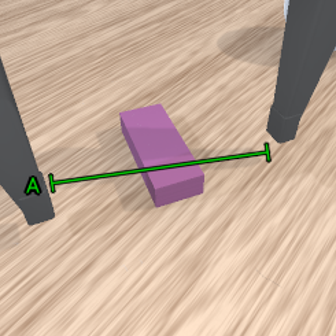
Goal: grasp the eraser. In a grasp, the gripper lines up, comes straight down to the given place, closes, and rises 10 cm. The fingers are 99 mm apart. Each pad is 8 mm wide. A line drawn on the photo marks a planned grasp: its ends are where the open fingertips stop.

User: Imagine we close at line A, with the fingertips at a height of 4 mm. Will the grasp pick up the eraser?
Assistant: Yes
